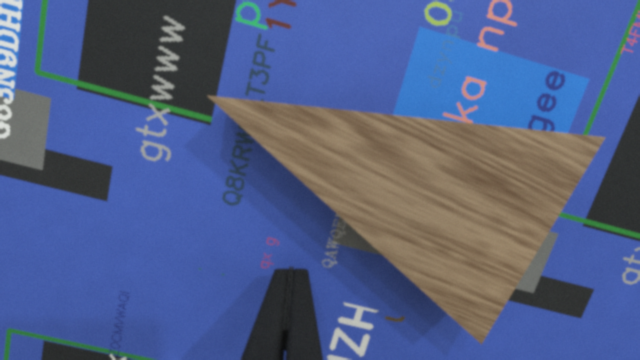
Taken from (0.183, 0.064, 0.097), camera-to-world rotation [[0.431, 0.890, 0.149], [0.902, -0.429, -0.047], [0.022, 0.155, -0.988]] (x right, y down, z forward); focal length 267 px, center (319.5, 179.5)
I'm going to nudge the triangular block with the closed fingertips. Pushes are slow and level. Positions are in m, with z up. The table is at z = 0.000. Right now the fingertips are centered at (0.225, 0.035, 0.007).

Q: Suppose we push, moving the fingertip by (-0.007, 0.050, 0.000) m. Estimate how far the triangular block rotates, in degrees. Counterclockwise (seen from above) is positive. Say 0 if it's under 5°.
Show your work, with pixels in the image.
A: The push goes from (291, 277) to (411, 200).
In the image, it goes mostly right.
The center of mass is at (424, 193).
The push's line passes through the center of mass.
Pushing right, through the center of mass, slides it with almost no turn.
Answer: 0
